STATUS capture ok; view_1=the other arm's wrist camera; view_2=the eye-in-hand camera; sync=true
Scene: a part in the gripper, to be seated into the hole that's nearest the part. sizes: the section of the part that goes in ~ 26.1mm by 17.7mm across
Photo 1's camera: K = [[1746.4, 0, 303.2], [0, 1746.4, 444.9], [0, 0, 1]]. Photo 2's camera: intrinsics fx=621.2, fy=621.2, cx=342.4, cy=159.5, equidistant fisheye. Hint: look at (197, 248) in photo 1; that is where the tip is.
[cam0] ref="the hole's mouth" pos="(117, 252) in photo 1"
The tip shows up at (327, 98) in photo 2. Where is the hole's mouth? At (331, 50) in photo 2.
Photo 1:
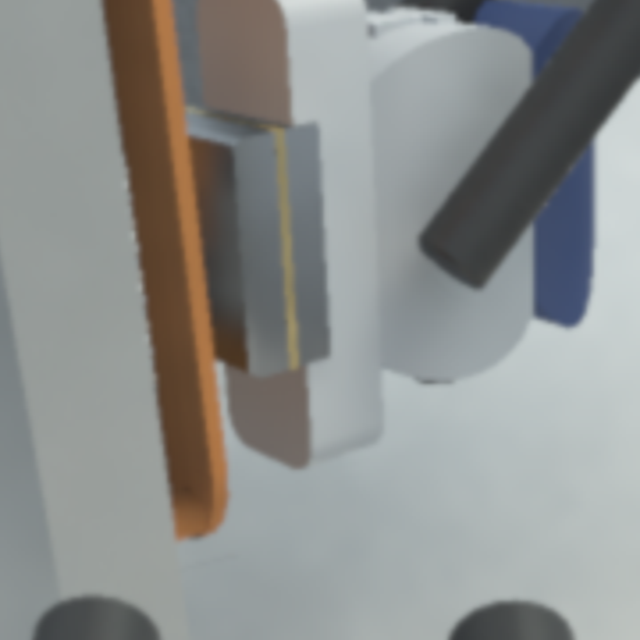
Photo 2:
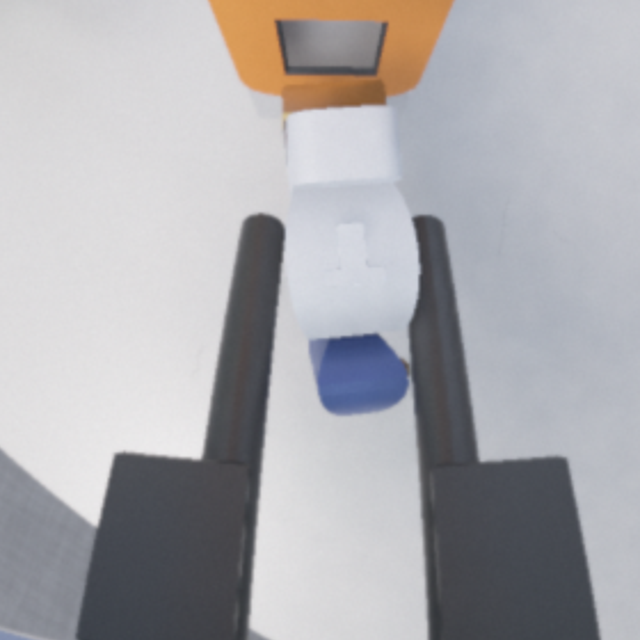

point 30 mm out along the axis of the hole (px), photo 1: (355, 183)
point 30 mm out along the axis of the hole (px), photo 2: (328, 206)
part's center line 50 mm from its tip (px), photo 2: (350, 362)
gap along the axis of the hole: 0.91 cm
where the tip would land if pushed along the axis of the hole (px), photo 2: (328, 54)
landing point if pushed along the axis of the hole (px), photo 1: (122, 270)
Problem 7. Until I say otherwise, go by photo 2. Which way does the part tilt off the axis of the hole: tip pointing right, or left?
left
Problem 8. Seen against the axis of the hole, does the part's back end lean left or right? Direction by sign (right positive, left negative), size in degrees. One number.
6
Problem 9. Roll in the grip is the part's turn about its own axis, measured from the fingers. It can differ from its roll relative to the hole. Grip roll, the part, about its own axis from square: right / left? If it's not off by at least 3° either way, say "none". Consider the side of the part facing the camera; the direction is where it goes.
right
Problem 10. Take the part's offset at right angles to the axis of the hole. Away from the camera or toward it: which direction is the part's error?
Away from the camera.
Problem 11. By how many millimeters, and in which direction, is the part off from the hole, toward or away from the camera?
1.9 mm away from the camera
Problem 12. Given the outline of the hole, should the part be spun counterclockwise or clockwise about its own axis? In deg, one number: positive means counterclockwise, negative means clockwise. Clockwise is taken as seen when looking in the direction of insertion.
4
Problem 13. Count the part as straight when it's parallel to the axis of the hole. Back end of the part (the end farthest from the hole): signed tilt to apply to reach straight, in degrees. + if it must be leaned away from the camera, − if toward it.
-5°
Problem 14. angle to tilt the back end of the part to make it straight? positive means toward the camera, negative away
+5°
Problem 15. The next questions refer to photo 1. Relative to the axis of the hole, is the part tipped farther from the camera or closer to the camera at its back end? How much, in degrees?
farther, 7°
